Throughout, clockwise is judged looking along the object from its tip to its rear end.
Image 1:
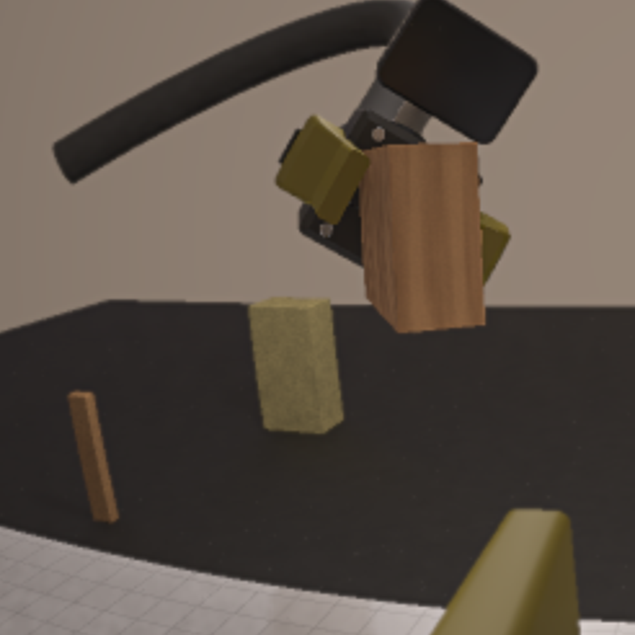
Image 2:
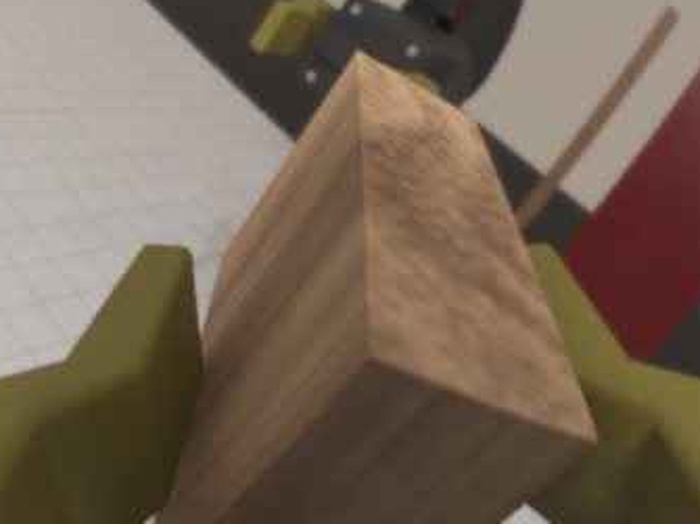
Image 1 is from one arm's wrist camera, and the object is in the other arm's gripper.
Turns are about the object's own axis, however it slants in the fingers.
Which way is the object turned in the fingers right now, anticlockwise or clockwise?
Anticlockwise
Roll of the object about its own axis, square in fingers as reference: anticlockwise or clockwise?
Anticlockwise
